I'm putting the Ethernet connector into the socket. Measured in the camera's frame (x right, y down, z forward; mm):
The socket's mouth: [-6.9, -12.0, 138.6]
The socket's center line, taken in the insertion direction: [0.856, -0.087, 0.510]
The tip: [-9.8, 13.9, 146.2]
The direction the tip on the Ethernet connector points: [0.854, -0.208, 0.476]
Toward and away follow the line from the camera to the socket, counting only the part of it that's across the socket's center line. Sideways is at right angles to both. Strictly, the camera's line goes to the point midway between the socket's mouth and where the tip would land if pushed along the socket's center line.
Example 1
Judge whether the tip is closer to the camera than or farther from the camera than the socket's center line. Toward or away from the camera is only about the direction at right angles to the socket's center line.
farther

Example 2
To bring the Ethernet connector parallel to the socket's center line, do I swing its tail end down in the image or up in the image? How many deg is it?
up, 7°

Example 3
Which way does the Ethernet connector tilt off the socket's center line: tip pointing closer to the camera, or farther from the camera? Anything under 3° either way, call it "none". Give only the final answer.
none

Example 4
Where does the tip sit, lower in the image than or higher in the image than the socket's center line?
lower
